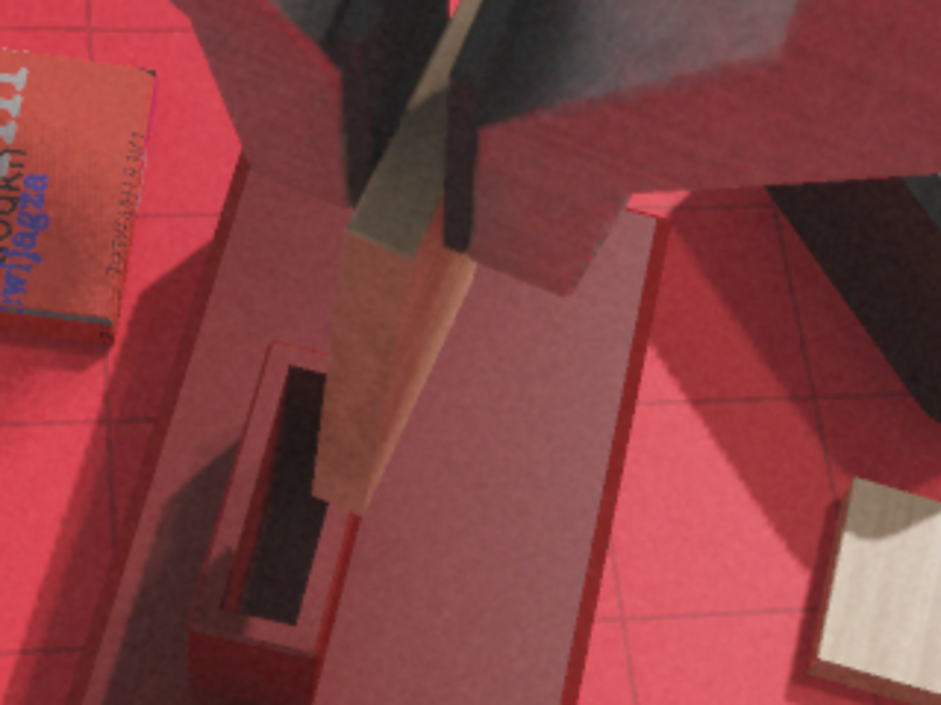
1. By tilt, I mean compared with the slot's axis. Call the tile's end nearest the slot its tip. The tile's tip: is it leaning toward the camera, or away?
away

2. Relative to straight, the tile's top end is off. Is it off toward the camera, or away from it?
toward

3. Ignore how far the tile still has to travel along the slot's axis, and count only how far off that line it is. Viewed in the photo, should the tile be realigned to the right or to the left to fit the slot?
Left

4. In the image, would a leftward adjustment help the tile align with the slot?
Yes

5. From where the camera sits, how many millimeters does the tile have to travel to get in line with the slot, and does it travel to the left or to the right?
6.8 mm, to the left

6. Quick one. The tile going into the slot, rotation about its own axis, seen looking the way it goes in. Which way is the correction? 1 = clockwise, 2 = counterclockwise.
2
